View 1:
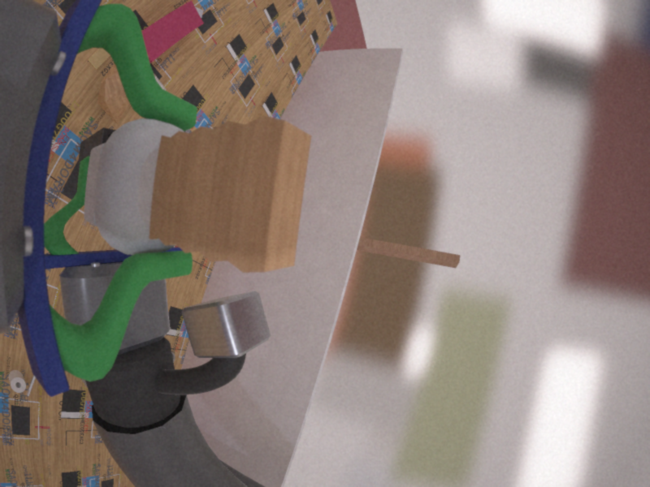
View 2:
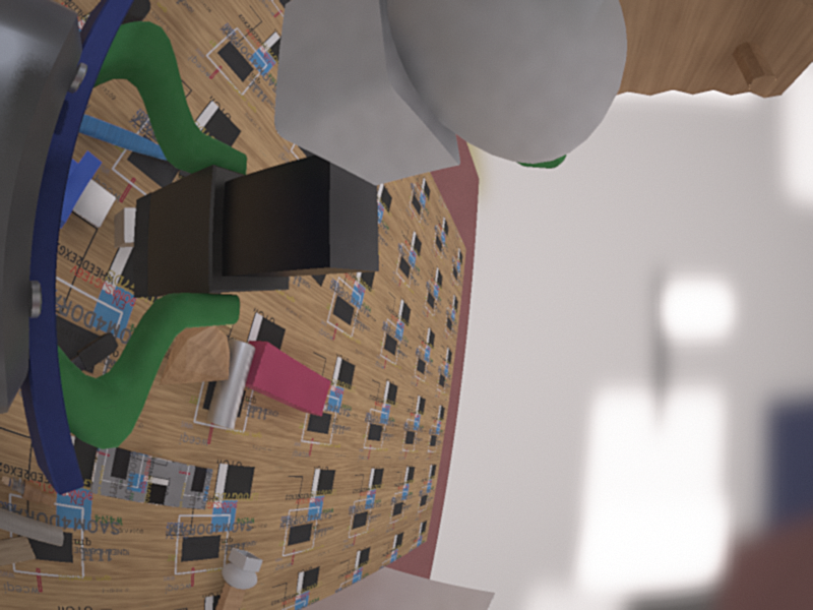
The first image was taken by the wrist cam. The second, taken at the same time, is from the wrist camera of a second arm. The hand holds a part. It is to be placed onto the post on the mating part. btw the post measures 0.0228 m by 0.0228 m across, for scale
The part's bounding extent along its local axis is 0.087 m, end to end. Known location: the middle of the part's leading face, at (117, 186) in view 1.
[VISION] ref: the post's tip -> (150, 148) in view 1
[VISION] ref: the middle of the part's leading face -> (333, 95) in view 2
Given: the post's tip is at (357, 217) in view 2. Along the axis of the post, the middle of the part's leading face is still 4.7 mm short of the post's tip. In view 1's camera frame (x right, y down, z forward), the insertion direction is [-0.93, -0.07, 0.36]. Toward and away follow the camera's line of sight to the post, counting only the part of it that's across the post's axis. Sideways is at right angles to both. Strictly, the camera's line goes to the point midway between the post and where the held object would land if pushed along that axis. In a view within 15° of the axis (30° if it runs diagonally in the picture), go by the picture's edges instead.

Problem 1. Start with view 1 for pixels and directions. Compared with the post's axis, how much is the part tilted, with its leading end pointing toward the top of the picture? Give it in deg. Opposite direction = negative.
3

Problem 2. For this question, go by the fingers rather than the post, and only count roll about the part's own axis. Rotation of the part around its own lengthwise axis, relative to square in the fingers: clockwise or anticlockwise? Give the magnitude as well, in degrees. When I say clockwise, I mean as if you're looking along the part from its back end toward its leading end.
1° anticlockwise

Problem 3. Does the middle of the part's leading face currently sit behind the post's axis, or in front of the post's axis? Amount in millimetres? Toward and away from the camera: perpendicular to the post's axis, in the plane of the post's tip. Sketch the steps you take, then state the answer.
View 1: leading end at (117, 186), post at (150, 148)
View 2: leading end at (333, 95), post at (357, 217)
Let g be the gap along the axis, d the offset away from view 1's camera, and s the offset downward in view 1
s ≈ 12.1 mm
In view 1 it looks -18.0 mm out along the axis: 0.55 g + 0.83 d - 0.07 s = -18.0
In view 2 it looks -2.1 mm out along the axis: 0.9 g + 0.04 d - 0.44 s = -2.1
Solving: g = 4.6 mm, d = -23.7 mm
Answer: 23.7 mm in front

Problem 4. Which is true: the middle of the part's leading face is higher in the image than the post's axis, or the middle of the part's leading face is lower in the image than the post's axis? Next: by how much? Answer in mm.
12.1 mm lower

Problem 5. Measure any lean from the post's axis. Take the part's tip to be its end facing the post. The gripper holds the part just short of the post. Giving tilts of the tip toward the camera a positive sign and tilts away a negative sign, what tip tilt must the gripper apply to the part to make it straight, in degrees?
+7°

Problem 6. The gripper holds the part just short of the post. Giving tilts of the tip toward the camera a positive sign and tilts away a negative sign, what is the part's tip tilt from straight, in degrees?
-7°
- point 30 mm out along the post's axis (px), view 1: (190, 137)
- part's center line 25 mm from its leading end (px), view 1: (140, 187)
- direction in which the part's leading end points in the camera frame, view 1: [-0.89, -0.17, 0.43]
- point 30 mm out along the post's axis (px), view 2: (500, 204)
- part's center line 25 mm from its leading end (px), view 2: (472, 46)
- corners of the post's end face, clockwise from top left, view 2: (330, 150), (377, 181), (379, 271), (330, 267)
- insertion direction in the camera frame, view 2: [-0.95, 0.01, 0.32]
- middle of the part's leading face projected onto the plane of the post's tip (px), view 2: (310, 102)
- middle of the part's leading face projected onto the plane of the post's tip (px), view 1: (113, 187)

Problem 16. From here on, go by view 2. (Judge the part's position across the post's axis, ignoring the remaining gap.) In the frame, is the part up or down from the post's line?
It's up from the line in the frame.
